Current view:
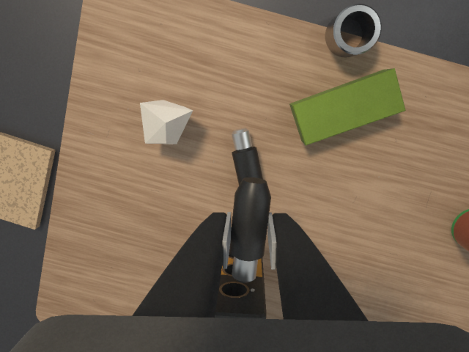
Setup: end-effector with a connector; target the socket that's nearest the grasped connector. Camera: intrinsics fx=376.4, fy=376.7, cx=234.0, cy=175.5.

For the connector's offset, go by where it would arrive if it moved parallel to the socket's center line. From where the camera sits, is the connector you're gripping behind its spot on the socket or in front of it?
Behind
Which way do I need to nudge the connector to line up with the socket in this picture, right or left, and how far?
Left, 4.2 mm
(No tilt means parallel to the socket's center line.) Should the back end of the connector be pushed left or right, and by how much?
Left, 3°
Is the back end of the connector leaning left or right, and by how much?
Right, 3°
